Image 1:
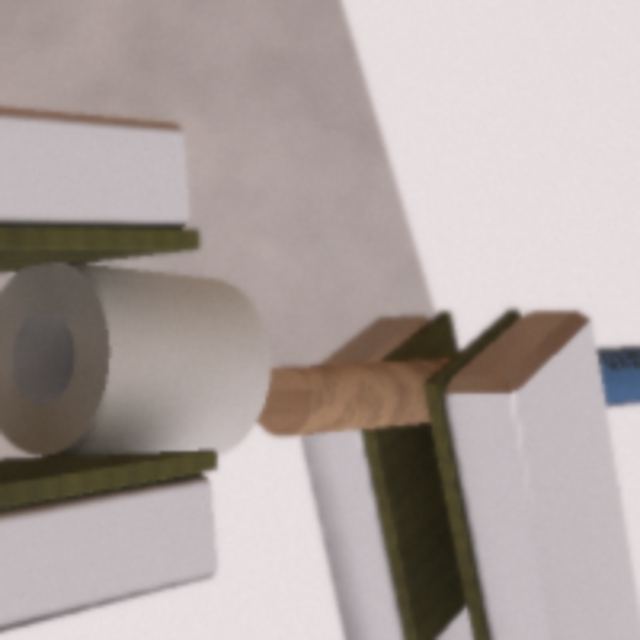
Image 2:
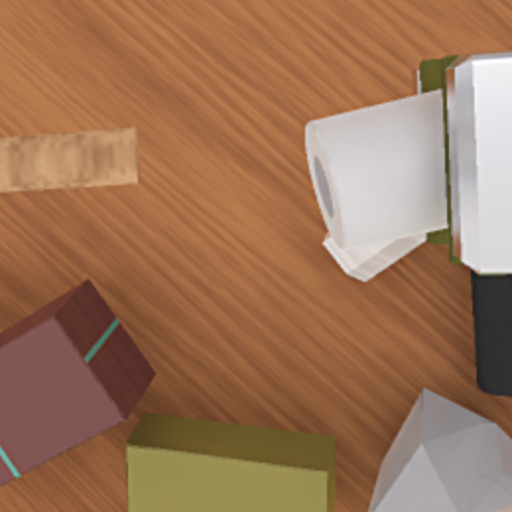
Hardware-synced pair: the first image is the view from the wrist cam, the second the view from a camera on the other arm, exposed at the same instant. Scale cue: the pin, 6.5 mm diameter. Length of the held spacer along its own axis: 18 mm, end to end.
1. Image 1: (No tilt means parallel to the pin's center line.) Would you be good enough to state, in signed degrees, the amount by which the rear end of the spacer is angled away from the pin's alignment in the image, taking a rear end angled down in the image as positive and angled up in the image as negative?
-5°
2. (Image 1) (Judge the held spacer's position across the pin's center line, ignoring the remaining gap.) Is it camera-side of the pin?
Yes.
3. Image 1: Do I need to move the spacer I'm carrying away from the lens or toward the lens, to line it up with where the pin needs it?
I need to move it away from the lens.
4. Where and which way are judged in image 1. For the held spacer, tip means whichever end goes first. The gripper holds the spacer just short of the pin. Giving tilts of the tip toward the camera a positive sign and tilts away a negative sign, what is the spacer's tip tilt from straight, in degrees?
+10°
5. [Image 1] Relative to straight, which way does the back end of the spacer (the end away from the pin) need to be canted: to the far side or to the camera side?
Camera side
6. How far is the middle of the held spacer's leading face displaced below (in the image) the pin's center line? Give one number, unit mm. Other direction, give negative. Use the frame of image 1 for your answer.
-3.3
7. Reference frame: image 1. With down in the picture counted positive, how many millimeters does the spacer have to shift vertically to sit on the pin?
3.3 mm
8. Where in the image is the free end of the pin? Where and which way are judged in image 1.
(281, 402)
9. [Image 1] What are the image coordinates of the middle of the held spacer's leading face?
(205, 369)
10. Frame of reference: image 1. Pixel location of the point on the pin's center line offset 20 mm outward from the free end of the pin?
(157, 411)
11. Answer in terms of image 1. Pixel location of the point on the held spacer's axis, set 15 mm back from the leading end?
(70, 359)
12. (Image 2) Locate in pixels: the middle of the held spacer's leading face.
(323, 186)
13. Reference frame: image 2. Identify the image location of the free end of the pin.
(137, 155)
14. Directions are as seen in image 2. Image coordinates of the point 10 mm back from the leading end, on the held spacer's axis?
(416, 164)
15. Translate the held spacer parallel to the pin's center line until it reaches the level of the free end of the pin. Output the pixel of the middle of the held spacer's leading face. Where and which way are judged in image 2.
(142, 197)
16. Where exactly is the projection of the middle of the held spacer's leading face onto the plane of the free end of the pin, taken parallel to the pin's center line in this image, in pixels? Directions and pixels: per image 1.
(327, 363)
